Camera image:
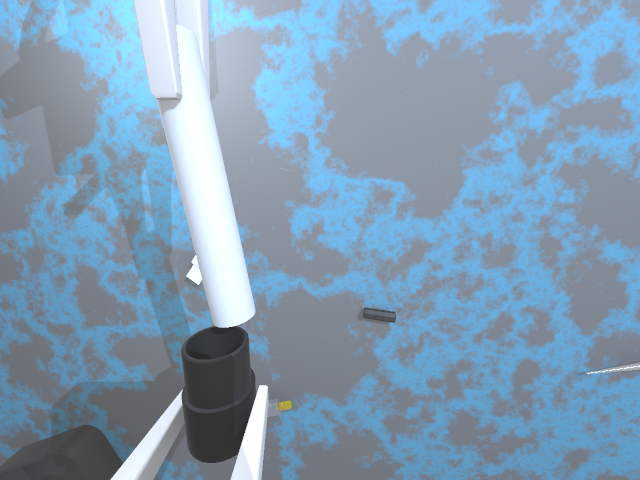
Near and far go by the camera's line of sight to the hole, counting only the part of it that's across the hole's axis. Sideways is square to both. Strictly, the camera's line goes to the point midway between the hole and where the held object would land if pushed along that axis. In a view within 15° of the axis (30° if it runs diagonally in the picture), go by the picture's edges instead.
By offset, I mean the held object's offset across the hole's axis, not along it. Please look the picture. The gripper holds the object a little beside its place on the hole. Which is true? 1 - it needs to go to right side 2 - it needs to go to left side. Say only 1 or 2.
2
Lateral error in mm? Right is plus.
7 mm
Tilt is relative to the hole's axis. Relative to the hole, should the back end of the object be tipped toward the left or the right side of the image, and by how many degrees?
Toward the right side, 8 degrees
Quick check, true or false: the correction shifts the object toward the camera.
True
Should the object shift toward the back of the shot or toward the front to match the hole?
Toward the front
